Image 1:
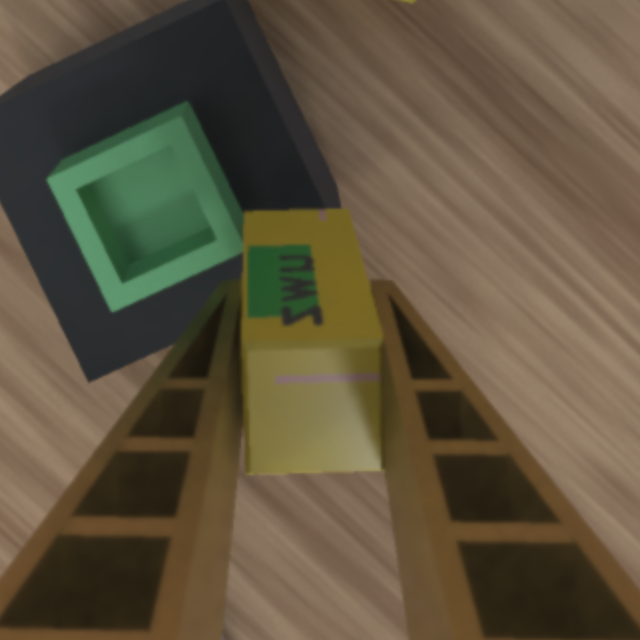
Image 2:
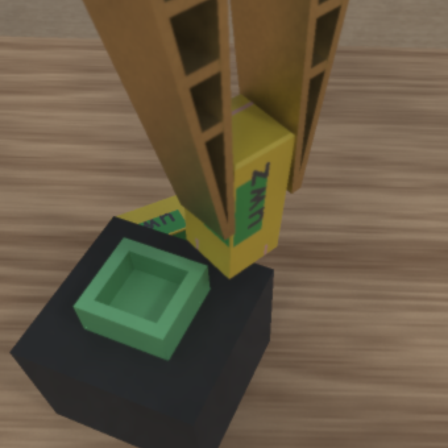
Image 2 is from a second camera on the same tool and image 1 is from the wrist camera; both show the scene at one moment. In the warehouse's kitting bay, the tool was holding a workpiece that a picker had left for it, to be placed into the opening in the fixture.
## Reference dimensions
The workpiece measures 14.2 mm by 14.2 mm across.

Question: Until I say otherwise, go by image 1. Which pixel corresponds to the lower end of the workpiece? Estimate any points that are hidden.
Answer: (297, 257)
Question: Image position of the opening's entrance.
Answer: (146, 214)
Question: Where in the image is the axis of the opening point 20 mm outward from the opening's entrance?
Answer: (117, 283)
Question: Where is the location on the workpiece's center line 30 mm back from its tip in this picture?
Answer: (314, 410)
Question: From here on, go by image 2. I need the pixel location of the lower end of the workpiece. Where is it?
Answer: (231, 244)
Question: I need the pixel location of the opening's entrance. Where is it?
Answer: (142, 285)
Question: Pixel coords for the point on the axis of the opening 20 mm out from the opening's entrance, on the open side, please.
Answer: (122, 217)
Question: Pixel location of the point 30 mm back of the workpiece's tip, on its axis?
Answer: (238, 127)
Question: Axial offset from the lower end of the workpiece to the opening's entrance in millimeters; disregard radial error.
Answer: 1.8 mm
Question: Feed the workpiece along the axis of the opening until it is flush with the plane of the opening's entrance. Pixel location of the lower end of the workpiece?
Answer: (232, 250)
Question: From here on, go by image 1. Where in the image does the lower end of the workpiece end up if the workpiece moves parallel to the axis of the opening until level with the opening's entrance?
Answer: (297, 252)
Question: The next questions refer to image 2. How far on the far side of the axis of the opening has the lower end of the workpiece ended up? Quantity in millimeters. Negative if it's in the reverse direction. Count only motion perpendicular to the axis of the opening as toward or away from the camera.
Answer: 6.6
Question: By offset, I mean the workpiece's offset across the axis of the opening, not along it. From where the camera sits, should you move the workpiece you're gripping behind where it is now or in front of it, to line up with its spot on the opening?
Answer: In front
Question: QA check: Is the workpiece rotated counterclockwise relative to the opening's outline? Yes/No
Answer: No
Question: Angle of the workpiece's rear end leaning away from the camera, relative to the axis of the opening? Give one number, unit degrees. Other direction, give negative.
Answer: -2
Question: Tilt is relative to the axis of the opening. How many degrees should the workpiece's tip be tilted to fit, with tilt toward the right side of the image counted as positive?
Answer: 4°
